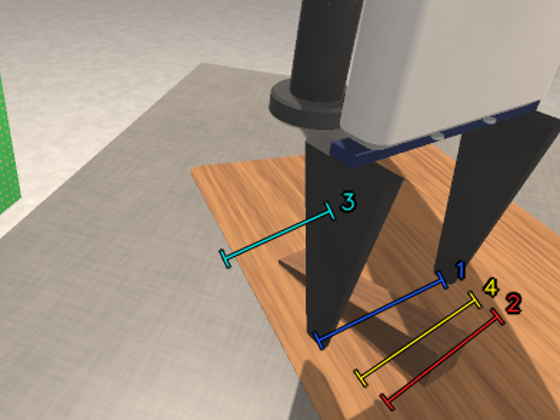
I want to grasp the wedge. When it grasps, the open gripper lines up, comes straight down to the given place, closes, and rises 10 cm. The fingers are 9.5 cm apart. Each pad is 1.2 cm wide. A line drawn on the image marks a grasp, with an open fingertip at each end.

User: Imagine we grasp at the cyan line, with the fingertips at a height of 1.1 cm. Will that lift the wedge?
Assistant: No.
